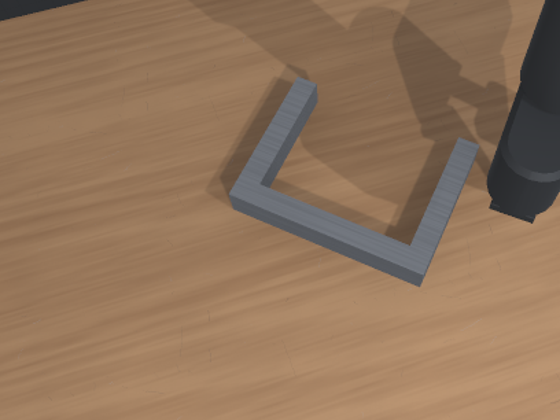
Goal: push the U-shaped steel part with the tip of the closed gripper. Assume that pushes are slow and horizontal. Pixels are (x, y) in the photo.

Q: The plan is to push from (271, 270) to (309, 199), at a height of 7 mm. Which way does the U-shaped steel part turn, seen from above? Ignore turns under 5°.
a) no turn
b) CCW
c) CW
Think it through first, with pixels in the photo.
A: In the photo, it goes mostly up.
The center of mass is at (347, 195).
The push's line passes left of the center of mass.
Pushing up, left of the center of mass, turns it clockwise.
Answer: c
